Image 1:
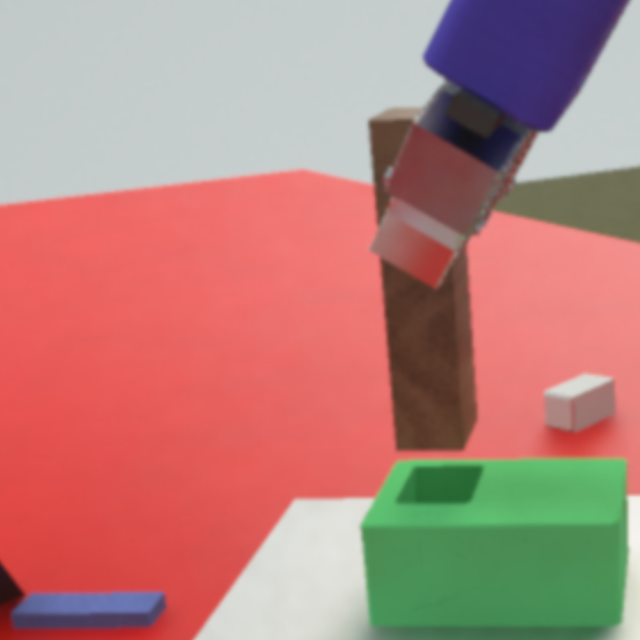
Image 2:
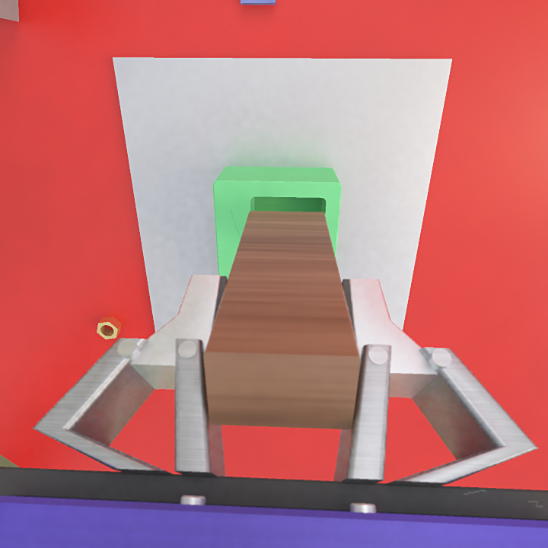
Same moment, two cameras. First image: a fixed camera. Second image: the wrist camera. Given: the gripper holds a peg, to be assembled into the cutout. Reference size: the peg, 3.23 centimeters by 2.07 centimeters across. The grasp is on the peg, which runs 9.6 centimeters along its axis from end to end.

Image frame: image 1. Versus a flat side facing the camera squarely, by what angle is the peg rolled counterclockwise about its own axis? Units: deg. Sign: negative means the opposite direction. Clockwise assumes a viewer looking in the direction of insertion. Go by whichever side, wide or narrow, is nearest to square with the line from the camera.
-10
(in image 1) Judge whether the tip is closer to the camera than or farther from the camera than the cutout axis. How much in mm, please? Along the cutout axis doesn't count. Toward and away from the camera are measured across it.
0.6 mm closer
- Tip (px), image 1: (438,434)
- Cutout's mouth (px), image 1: (441,484)
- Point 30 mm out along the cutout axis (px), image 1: (434,391)
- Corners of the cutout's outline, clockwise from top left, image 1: (413,466), (485,465), (470,503), (393,504)
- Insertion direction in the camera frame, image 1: [0.04, 0.94, 0.35]
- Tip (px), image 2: (286,234)
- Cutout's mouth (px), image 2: (287,221)
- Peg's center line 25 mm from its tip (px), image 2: (285,258)
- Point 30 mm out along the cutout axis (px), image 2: (287,245)
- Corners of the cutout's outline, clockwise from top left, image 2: (250,196), (326,197), (323,245), (251,243)
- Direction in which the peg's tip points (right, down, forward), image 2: [0.04, -0.45, 0.89]
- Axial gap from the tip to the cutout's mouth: 16.4 mm
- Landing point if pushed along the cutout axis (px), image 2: (286,222)
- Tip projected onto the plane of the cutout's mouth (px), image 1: (441,484)
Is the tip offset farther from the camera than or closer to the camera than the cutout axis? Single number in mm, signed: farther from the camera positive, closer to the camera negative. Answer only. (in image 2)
0.3
